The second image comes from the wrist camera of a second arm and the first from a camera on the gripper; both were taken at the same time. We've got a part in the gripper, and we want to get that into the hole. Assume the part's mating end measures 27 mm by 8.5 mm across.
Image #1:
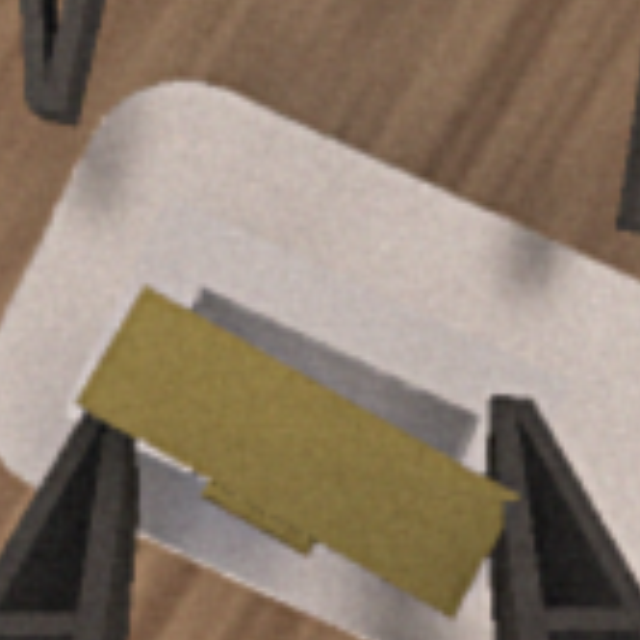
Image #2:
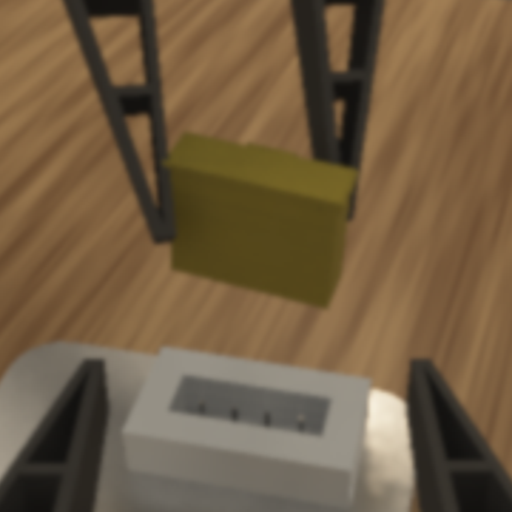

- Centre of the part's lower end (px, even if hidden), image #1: [298, 465]
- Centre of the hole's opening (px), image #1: [320, 397]
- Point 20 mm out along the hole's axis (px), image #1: [332, 391]
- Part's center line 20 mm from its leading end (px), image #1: [297, 451]
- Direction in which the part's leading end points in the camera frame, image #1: [-0.05, 0.23, 0.97]
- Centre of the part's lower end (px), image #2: [256, 274]
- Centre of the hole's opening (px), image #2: [250, 404]
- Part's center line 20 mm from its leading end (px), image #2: [260, 178]
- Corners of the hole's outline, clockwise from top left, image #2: [183, 374], [332, 398], [322, 436], [167, 411]
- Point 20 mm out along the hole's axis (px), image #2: [246, 320]
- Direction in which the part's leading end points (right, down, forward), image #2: [-0.06, 0.78, 0.62]
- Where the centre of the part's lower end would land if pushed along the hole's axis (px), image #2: [260, 378]
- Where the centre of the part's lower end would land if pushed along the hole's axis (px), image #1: [288, 463]
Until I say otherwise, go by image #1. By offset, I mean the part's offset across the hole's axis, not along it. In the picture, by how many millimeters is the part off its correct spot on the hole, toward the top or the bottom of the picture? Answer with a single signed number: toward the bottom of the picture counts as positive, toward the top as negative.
+5.7 mm
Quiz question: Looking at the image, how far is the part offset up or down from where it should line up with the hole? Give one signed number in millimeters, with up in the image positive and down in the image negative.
-5.7 mm
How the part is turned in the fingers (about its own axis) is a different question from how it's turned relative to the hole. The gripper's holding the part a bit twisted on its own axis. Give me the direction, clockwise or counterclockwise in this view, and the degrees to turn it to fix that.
Counterclockwise, 29°
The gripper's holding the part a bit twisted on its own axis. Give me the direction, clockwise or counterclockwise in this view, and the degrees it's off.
Clockwise, 29°
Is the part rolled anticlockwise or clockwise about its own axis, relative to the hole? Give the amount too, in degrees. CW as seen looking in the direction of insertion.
Clockwise, 5°
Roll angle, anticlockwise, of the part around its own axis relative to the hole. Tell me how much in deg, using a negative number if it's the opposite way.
-5
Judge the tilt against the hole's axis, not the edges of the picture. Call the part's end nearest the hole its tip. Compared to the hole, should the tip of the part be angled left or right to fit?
Left.
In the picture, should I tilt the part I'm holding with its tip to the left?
Yes
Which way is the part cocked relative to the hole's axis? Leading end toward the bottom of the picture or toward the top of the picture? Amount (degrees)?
Down, 3°
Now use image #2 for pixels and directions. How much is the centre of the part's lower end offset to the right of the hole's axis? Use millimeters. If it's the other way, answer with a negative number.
1.9
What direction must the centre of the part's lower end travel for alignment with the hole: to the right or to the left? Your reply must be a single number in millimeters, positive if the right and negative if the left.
-1.9
